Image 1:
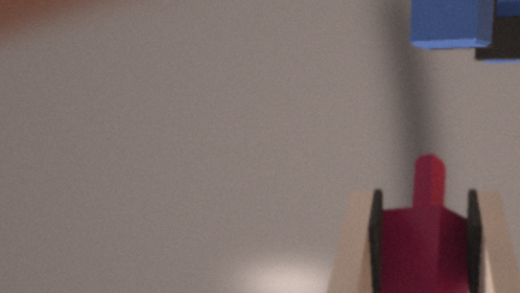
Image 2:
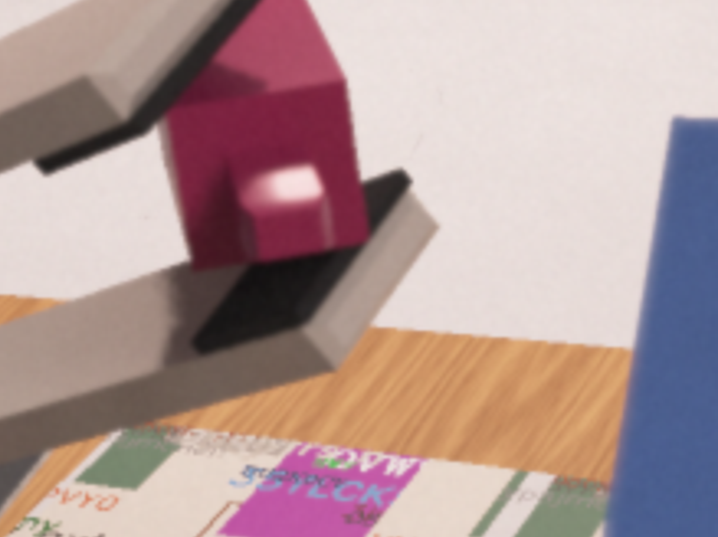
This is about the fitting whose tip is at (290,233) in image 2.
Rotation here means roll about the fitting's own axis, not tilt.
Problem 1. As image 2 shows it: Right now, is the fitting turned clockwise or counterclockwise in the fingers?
Clockwise
